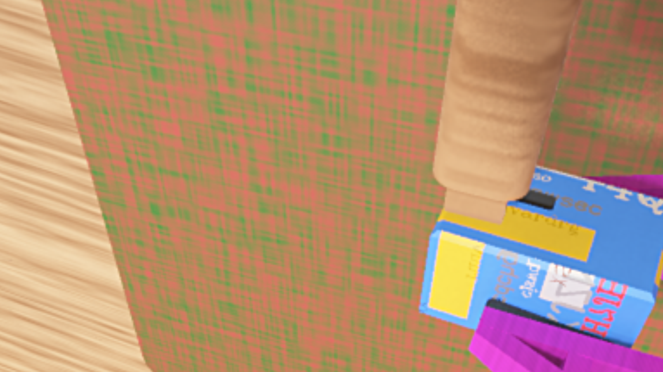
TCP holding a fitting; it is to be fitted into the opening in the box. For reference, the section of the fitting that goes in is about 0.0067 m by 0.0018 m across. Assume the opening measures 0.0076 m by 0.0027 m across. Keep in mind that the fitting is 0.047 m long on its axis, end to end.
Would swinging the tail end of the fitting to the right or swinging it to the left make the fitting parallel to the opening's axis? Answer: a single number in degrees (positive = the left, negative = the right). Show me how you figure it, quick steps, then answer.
Leading end at (473, 212)
20 mm back along its center line: (506, 57)
If it were straight, that would be at (505, 59)
The difference has a component of 0.2 px to the right
At about 10.91 px/mm, that's 0.2 / 10.91 = 0.0 mm
Its tail end leans asin(0.0 / 20) = 0° that way
Final answer: 0
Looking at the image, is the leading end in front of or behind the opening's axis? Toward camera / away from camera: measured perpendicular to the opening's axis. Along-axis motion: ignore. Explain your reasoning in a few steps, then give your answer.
Leading end at (473, 212), opening at (525, 195)
Gap along the axis ≈ 7.9 mm
Pushed straight in, it lands at (464, 259)
Its miss has a component of 74.3 px toward the viewer
Scale that way ≈ 5.89 px/mm
Offset = 74.3 / 5.89 = 12.6 mm
Final answer: In front
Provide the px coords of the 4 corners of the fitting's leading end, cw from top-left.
(447, 200), (504, 214), (501, 225), (443, 210)
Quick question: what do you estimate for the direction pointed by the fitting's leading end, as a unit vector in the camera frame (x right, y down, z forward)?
[-0.01, 0.59, 0.81]
